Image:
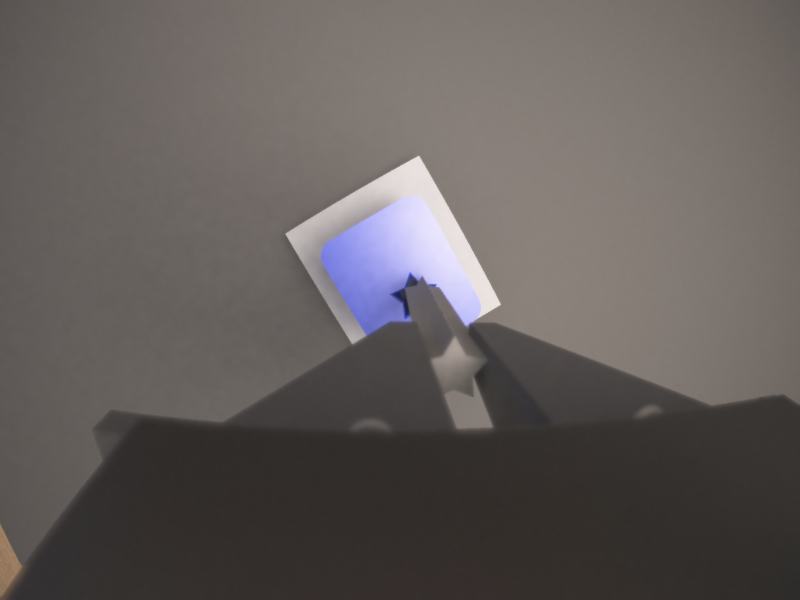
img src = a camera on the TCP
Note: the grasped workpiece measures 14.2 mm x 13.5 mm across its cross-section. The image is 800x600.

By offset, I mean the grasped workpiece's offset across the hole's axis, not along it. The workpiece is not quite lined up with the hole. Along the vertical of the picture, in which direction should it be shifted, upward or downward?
Downward

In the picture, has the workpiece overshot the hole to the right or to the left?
It has overshot to the right.

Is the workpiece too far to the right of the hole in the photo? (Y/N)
Y

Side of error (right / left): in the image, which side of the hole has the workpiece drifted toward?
Right

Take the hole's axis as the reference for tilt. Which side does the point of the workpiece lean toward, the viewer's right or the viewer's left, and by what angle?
The viewer's right, 2°

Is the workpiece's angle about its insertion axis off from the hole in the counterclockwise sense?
No.
